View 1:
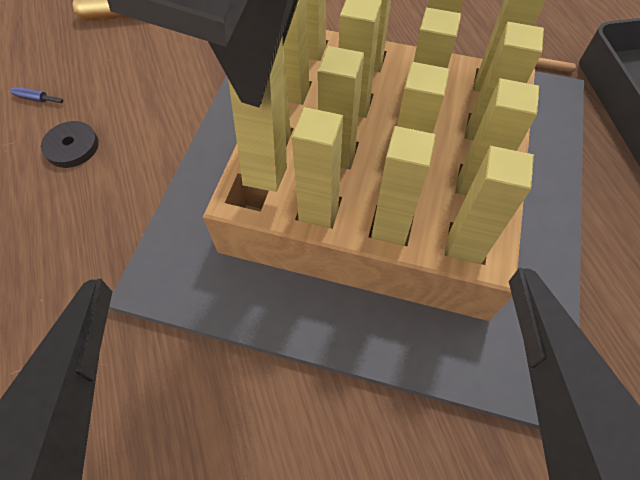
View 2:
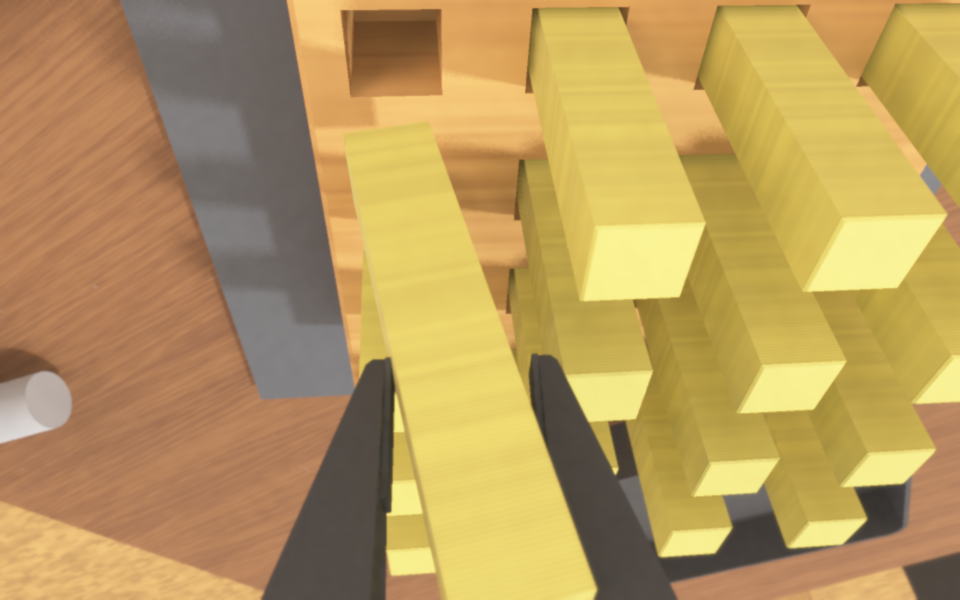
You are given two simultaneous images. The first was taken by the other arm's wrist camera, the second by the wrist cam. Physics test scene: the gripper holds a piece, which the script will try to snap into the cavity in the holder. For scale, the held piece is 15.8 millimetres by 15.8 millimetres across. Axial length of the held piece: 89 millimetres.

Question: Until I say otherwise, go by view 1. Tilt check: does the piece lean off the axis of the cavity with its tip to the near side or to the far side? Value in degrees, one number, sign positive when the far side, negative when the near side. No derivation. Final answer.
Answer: -9
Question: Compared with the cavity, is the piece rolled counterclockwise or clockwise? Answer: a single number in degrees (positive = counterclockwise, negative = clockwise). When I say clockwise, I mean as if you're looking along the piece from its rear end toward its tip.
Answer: 1
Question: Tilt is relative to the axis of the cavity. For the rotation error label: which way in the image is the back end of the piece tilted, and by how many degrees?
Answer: Right, 4°
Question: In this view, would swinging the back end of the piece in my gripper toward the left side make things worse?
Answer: No
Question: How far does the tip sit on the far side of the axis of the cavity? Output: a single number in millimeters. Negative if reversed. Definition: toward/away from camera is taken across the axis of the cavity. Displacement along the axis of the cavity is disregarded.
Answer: -6.7
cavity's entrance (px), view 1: (248, 191)
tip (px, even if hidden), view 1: (265, 177)
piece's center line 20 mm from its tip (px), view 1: (262, 143)
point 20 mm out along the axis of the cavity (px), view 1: (243, 167)
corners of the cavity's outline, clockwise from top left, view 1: (237, 173), (272, 181), (260, 211), (224, 203)
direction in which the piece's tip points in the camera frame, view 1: [-0.04, 0.62, 0.78]
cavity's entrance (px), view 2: (393, 55)
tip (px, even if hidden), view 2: (389, 160)
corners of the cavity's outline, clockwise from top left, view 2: (340, 10), (441, 8), (442, 95), (350, 97)
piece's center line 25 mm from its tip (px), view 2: (415, 250)
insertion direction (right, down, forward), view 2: [-0.08, -0.76, 0.65]
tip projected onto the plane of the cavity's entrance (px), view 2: (389, 103)
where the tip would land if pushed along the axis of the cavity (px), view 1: (269, 199)
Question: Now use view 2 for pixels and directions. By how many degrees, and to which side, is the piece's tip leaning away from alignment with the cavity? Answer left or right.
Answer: 10 degrees, left
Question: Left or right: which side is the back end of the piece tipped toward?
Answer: Right
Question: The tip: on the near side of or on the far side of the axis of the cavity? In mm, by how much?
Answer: far side, 11.1 mm
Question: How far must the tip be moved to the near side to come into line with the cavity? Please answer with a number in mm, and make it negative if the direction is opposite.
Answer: 11.1
